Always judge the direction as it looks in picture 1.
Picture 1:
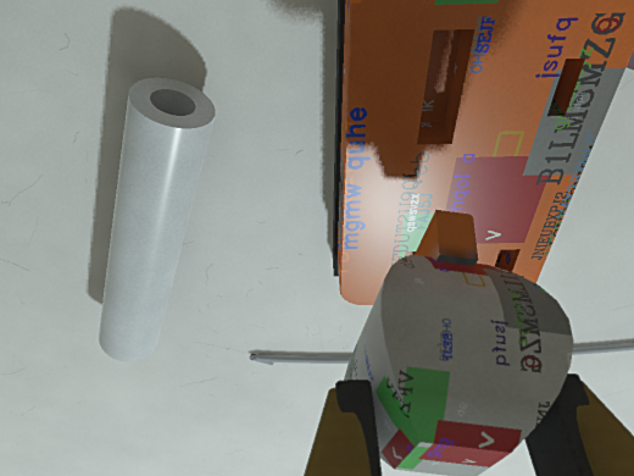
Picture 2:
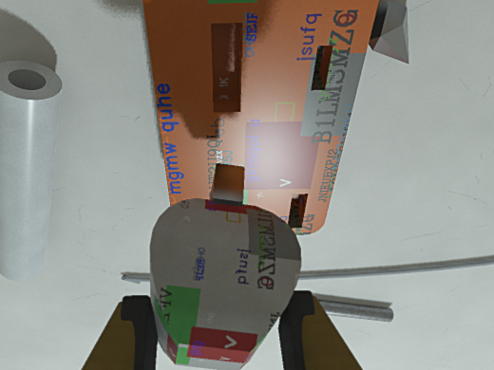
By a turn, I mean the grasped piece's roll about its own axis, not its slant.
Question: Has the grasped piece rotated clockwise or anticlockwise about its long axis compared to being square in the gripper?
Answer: clockwise
